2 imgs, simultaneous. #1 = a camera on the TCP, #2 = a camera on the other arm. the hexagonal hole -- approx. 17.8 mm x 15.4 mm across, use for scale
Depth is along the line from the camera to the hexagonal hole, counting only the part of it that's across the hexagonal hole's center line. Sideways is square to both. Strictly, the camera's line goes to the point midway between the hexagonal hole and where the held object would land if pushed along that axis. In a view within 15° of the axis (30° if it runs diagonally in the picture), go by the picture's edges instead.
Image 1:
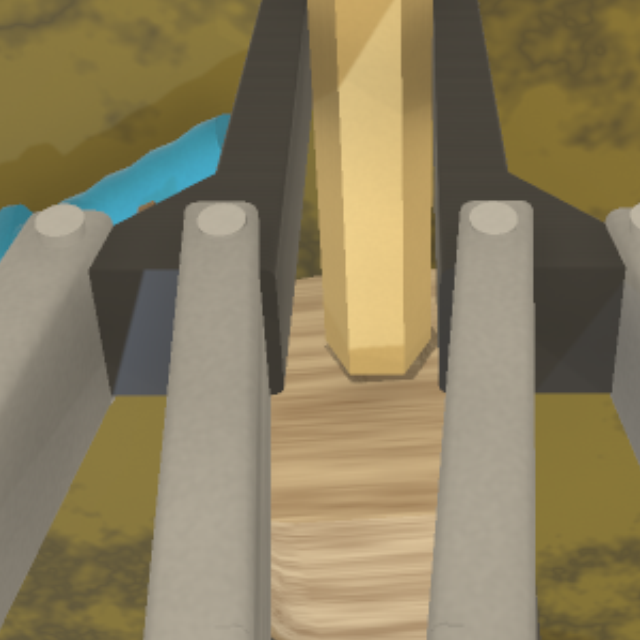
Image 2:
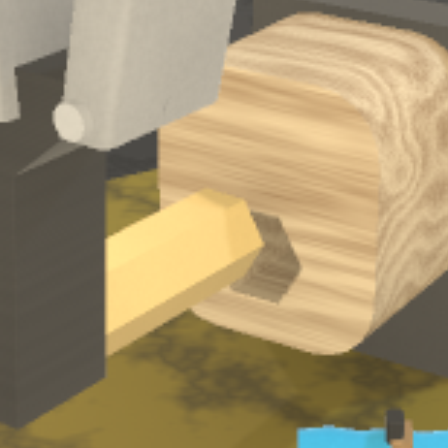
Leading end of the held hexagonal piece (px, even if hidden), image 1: (378, 344)
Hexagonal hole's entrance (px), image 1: (383, 340)
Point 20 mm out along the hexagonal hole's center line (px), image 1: (369, 244)
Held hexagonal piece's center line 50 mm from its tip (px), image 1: (371, 65)
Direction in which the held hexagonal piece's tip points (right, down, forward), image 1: [0.00, 0.83, 0.56]
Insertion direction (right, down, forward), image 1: [0.08, 0.82, 0.56]
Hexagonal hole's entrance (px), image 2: (253, 256)
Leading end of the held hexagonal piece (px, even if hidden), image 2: (229, 229)
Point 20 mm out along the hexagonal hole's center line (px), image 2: (184, 302)
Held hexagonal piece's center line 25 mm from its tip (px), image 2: (125, 286)
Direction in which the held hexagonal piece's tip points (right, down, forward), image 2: [0.57, -0.34, 0.75]
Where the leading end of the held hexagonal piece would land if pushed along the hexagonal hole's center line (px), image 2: (253, 214)
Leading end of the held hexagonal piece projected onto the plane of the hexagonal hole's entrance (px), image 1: (383, 377)
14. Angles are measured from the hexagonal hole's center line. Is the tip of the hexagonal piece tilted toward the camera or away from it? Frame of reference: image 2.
toward
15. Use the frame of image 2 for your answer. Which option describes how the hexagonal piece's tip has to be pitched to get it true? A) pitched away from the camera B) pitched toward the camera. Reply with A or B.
A
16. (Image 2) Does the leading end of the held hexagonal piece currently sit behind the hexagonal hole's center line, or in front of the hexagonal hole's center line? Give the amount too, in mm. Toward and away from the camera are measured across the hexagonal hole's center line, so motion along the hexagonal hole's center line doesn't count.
In front, 5 mm
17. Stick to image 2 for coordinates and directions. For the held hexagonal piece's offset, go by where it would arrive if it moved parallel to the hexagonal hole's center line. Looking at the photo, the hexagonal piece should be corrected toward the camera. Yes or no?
No
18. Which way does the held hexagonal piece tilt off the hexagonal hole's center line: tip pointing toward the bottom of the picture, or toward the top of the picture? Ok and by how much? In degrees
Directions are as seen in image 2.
Down, 3 deg
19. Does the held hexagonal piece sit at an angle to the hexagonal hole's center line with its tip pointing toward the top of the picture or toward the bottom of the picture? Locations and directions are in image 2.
Down
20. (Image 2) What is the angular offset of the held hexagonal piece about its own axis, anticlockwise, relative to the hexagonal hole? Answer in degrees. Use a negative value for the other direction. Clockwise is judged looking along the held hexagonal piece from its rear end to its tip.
0
